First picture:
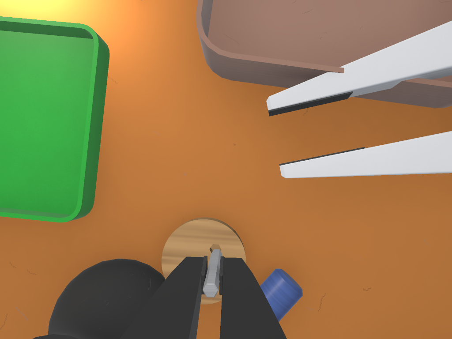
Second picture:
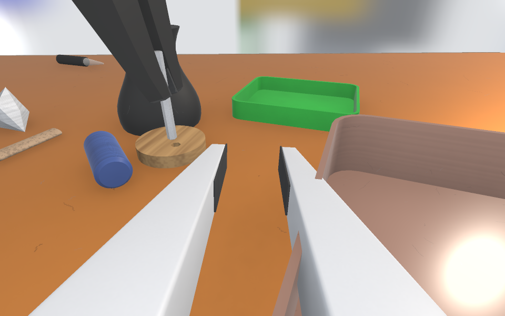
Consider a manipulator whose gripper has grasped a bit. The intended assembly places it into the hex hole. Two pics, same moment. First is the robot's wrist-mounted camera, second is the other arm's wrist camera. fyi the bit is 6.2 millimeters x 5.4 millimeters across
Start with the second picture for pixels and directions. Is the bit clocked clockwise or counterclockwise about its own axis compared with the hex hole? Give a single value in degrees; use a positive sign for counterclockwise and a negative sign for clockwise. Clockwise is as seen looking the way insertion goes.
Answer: 3
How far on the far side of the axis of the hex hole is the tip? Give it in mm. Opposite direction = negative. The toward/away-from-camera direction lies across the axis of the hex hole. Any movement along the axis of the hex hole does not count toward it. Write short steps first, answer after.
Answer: The second picture: tip at (172, 138), hex hole at (175, 144)
The first picture: tip at (216, 253), hex hole at (215, 249)
Let g be the gap along the axis, d the offset away from the second picture's camera, and s the offset to the right in the second picture
s ≈ -1.6 mm
In the second picture it looks 4.6 mm out along the axis: 0.89 g + 0.45 d = 4.6
In the first picture it looks 1.2 mm across the axis (right is positive): -0.73 d - 0.69 s = 1.2
Solving: g = 5.2 mm, d = -0.1 mm
So: -0.1
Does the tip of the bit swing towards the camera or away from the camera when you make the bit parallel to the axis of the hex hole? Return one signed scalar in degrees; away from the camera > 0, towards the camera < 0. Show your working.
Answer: If it were straight, the bit would be seen about 64° from end-on
It's seen about 65° from end-on
Its back end leans 65 - 64 = 1° away from the camera, so its tip points towards the camera
So: 1
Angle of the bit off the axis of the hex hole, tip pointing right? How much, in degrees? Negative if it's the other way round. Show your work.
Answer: Tip at (172, 138)
50 mm back along its center line: (158, 60)
If it were straight, that would be at (160, 60)
The difference has a component of 2.2 px left
At about 1.8 px/mm, that's 2.2 / 1.8 = 1.2 mm
Its back end leans asin(1.2 / 50) = 1° that way, so its tip points right
So: 1
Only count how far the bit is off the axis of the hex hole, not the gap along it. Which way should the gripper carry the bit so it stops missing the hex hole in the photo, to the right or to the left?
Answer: It should carry it to the right.
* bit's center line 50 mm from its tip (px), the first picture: (211, 285)
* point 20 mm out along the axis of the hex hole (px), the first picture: (213, 258)
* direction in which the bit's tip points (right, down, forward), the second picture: [0.02, 0.87, 0.50]
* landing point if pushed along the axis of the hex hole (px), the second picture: (173, 145)
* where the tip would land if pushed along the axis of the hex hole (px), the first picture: (217, 251)
